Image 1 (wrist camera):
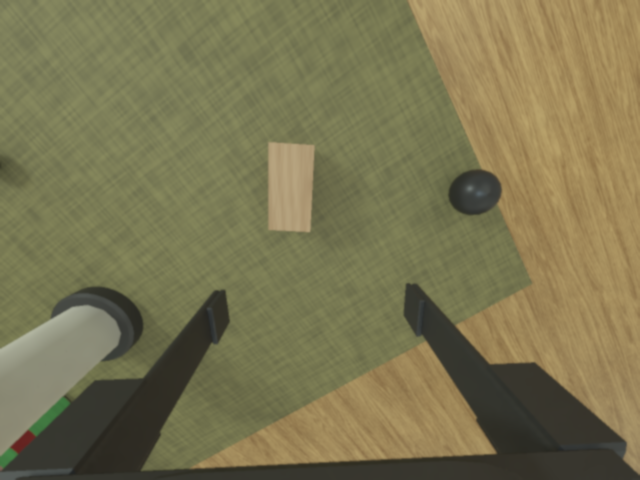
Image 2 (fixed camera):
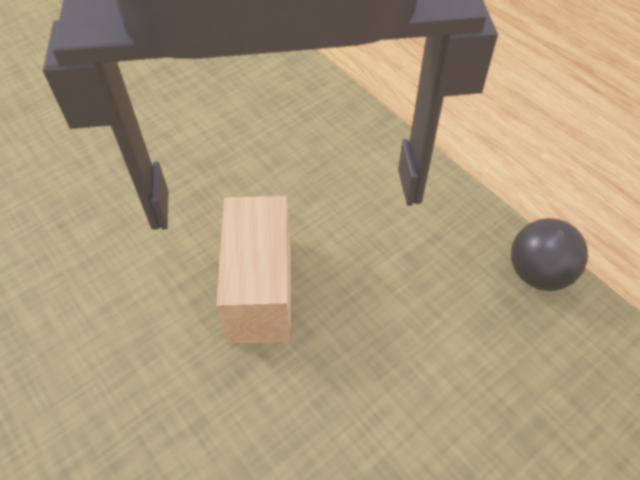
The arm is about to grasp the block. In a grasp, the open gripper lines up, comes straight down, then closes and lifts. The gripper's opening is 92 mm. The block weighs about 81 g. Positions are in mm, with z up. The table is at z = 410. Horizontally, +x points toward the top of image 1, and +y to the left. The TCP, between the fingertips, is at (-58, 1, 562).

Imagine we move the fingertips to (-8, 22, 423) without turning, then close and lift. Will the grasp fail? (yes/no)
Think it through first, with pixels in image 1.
Open fingertips: (247, 187) and (338, 185)
Their height above the table: 13 mm
Way in: clear.
The fingers overlap it by 35 mm from their tips.
Width at the pads: 38 mm
Once gripped, the pads press on it about 5° from head-on.
Weight: about 81 g
Center of mass: (292, 187), 1 mm horizontally from the middle of where it's gripped
The pads can hold that.
Answer: no
